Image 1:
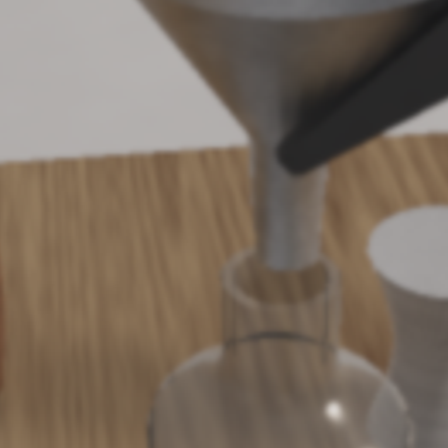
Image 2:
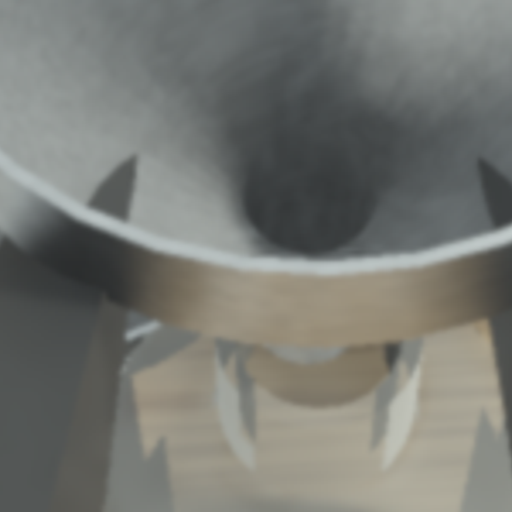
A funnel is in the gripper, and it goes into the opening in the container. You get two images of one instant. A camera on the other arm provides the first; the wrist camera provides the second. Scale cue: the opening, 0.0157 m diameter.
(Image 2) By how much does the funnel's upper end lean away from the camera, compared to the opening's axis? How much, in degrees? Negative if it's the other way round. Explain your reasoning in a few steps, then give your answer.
If it were straight, the funnel would be seen about 25° from end-on
It's seen about 25° from end-on
Its upper end leans 25 - 25 = 0°
=> 0

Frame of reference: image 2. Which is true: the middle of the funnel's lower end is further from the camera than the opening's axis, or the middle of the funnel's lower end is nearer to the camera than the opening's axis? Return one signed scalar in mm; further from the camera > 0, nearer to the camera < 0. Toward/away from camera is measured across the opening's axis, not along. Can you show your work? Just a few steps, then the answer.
Image 2: leading end at x=306, y=311, opening at x=318, y=328
Image 1: leading end at x=286, y=252, opening at x=280, y=276
Let g be the gap along the axis, d the offset away from image 2's camera, and s the offset to the right in image 2
s ≈ -1.1 mm
In image 2 it looks 1.5 mm out along the axis: 0.41 g + 0.91 d + 0.01 s = 1.5
In image 1 it looks 3.8 mm out along the axis: 0.81 g - 0.03 d + 0.58 s = 3.8
Solving: g = 5.4 mm, d = -0.8 mm
=> -0.8

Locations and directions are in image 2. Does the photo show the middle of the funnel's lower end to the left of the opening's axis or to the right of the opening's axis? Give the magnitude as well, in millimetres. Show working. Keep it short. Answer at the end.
Leading end at x=306, y=311, opening at x=318, y=328
Gap along the axis ≈ 5.5 mm
Pushed straight in, it lands at x=306, y=336
Its miss has a component of 12.2 px to the left
Scale that way ≈ 10.82 px/mm
Offset = 12.2 / 10.82 = 1.1 mm
=> Left, 1.1 mm
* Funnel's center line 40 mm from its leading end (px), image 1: x=290, y=32
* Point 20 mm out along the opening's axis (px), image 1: x=282, y=172
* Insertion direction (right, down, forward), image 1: [0.06, 0.85, 0.52]
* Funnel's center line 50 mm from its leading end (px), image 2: x=313, y=8
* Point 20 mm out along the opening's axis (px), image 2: x=322, y=229
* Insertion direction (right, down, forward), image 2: [0.01, 0.52, 0.85]
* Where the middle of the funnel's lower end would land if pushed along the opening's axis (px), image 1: x=286, y=280

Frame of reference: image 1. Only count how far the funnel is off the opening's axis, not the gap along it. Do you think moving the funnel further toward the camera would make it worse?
Yes

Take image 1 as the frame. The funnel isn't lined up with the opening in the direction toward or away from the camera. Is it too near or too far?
Too near
